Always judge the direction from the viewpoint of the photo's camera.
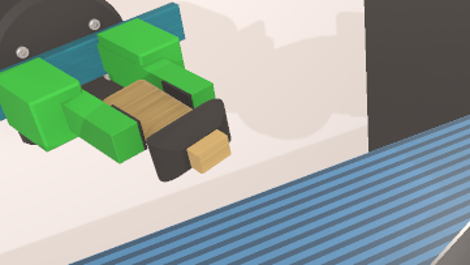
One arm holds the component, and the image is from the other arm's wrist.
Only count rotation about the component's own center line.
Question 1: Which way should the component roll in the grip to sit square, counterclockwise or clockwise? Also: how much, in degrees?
Clockwise, 4°

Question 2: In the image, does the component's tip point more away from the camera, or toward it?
Toward
